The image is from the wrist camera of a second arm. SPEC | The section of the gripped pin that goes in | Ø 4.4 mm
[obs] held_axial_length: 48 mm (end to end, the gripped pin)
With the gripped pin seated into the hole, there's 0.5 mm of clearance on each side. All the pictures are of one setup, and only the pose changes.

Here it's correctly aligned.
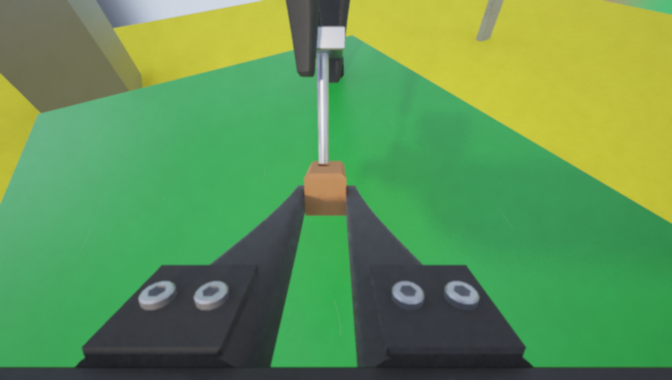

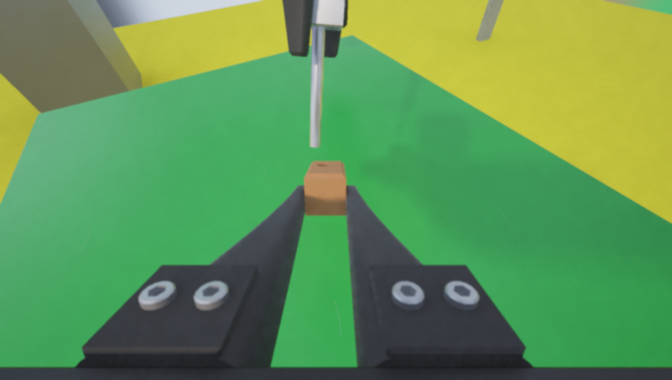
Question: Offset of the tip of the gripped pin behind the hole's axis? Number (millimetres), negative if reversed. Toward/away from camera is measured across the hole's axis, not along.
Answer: -1.2
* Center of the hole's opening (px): [323, 165]
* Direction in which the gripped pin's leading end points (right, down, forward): [-0.06, 0.88, 0.46]

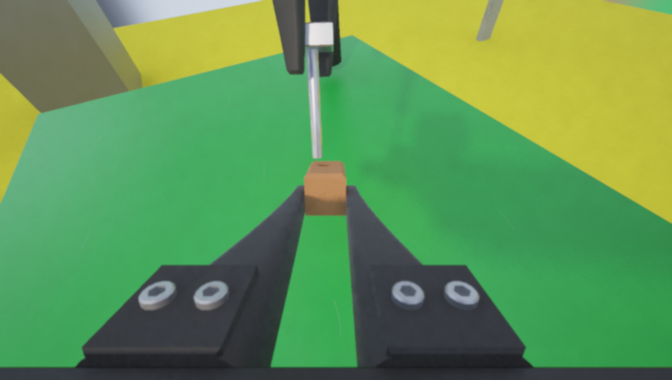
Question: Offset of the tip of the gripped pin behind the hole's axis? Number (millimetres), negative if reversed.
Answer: 3.4
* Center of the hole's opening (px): [323, 165]
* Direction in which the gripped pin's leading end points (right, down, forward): [0.03, 0.94, 0.35]

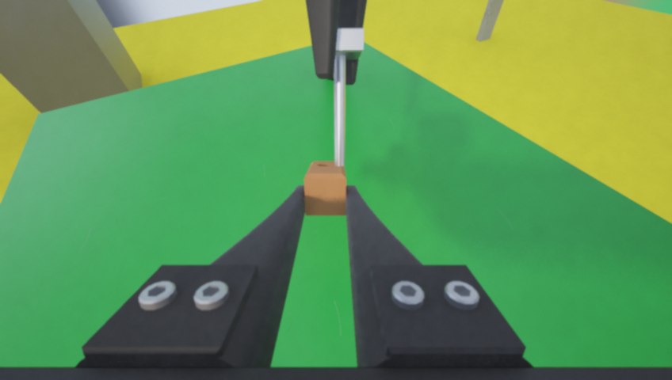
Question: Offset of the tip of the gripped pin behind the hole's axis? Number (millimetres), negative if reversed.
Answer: -1.1
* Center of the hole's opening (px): [323, 165]
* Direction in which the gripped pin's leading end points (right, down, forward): [0.00, 0.95, 0.30]

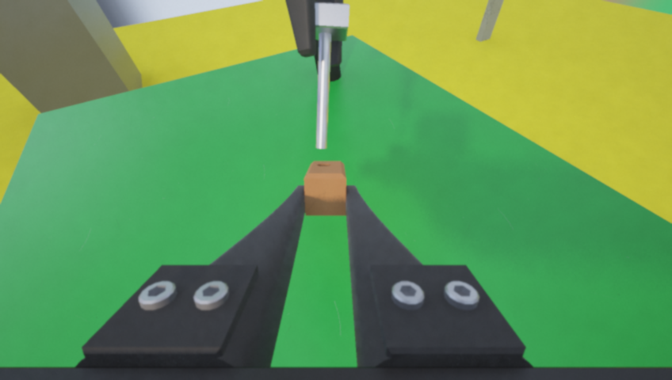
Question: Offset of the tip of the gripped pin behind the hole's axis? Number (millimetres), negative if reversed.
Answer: -2.1
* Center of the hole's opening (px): [323, 165]
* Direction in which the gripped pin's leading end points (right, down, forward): [-0.05, 0.96, 0.26]

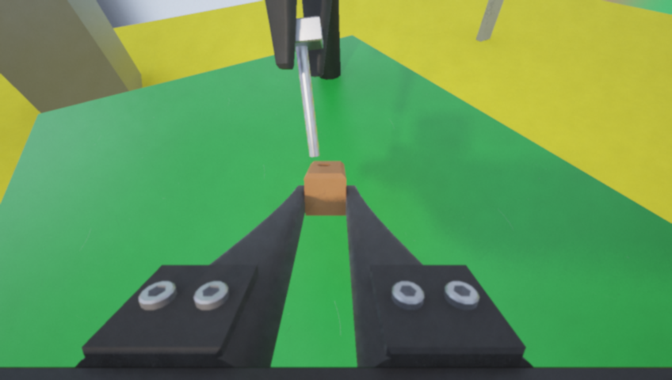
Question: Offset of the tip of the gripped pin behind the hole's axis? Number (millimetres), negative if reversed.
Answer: 1.5
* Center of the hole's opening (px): [323, 165]
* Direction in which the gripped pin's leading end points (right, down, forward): [0.10, 0.94, 0.31]

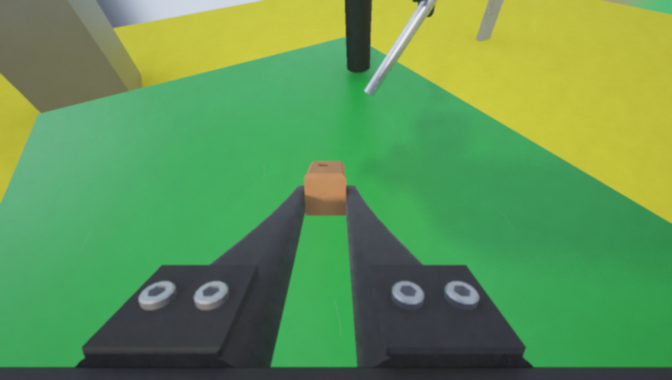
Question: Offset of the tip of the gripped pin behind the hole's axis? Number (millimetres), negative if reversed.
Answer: 2.5
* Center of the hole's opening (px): [323, 165]
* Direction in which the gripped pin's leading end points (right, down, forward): [-0.52, 0.72, 0.46]

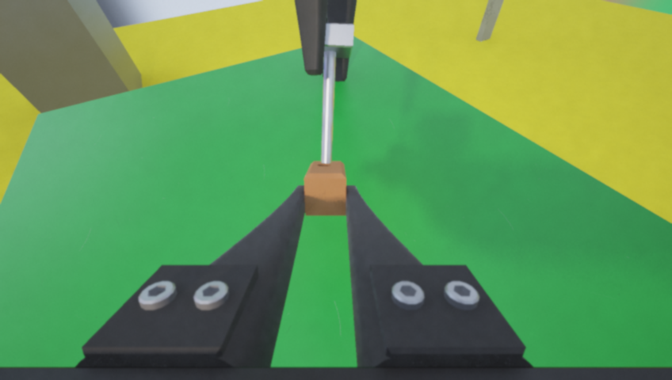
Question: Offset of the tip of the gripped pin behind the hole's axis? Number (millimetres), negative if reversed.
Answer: -2.8
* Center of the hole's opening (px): [323, 165]
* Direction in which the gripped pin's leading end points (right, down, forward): [-0.04, 0.97, 0.24]
